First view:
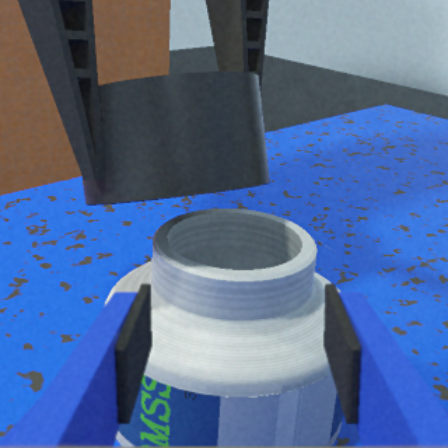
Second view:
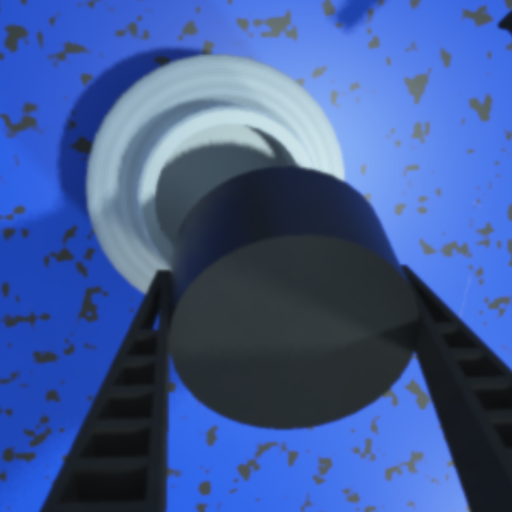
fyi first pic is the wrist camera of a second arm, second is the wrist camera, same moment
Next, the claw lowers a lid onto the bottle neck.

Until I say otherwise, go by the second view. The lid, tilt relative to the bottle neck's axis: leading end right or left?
right

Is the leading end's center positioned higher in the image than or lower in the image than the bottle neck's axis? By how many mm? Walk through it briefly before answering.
Leading end at (278, 261), bottle neck at (230, 200)
Gap along the axis ≈ 11.8 mm
Pushed straight on, it lands at (268, 251)
Its miss has a component of 52.2 px down in the image
Scale that way ≈ 3.79 px/mm
Offset = 52.2 / 3.79 = 13.8 mm
Answer: 13.8 mm lower

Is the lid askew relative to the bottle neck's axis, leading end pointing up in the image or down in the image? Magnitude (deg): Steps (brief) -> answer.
Leading end at (278, 261)
30 mm back along its center line: (293, 340)
If it were straight, that would be at (310, 294)
The difference has a component of 48.3 px down in the image
At about 4.6 px/mm, that's 48.3 / 4.6 = 10.5 mm
Its rear end leans asin(10.5 / 30) = 20° that way, so its leading end points up in the image
Answer: 20 deg up

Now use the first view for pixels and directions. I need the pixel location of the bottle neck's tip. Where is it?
(235, 238)

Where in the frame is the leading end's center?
(179, 193)

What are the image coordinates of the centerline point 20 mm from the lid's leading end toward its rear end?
(170, 123)

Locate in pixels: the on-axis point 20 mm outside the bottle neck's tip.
(239, 173)

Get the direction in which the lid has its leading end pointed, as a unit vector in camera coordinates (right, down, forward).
[0.12, 0.99, 0.07]

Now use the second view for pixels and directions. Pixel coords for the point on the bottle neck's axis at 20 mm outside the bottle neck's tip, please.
(244, 212)

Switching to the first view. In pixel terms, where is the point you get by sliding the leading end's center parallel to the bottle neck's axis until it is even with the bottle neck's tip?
(177, 231)

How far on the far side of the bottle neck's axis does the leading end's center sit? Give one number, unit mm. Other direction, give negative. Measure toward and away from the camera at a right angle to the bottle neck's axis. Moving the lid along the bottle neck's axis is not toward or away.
3.4

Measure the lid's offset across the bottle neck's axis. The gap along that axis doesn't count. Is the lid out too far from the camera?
Yes

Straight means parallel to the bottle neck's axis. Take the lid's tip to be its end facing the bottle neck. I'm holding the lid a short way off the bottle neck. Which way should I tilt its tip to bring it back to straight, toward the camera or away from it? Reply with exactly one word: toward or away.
away

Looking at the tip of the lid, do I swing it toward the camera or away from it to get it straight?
Away
